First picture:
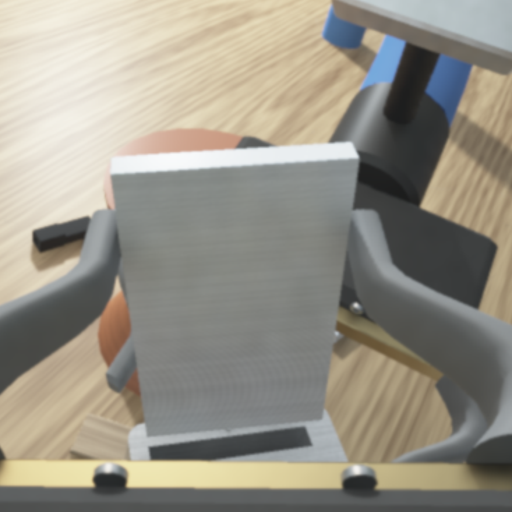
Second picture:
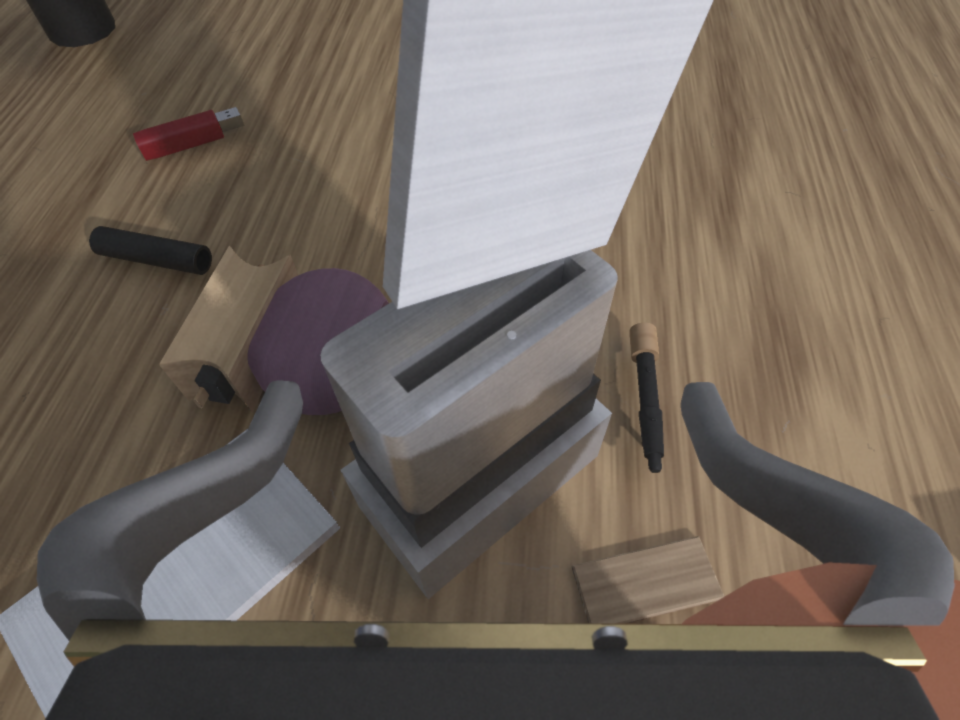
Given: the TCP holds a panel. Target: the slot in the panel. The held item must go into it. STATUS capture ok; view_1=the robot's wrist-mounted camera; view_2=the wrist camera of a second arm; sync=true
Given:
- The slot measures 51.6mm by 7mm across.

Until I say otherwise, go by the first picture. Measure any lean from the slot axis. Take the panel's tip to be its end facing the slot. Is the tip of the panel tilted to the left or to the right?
The tip is tilted to the right.
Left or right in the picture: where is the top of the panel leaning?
Left
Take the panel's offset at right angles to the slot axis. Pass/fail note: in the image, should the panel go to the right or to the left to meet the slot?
To the right
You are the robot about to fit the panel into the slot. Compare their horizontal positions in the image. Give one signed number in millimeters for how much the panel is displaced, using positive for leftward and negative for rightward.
+2 mm
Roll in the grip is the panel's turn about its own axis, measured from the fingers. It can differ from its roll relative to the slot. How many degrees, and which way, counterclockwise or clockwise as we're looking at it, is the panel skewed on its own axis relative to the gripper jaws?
7 degrees counterclockwise
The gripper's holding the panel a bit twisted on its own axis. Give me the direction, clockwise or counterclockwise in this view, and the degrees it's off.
Counterclockwise, 7°
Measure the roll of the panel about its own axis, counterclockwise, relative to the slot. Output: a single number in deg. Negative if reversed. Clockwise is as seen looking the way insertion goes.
-9
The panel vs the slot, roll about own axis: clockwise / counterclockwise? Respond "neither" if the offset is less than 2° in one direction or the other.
clockwise
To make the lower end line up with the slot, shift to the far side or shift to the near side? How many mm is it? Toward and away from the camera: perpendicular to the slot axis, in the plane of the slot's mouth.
2 mm to the far side
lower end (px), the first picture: [234, 419]
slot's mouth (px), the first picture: [232, 446]
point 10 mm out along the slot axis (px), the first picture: [239, 428]
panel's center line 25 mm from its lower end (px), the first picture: [234, 364]
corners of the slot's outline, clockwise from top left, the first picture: [147, 446], [305, 425], [312, 446], [151, 469]
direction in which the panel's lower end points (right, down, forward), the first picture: [0.01, 0.81, 0.59]
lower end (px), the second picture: [503, 264]
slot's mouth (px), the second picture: [492, 317]
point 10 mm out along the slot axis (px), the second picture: [492, 288]
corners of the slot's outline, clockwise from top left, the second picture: [388, 371], [565, 253], [586, 270], [407, 393]
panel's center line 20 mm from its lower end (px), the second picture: [526, 181]
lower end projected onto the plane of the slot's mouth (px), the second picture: [502, 311]
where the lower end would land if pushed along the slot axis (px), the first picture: [224, 447]
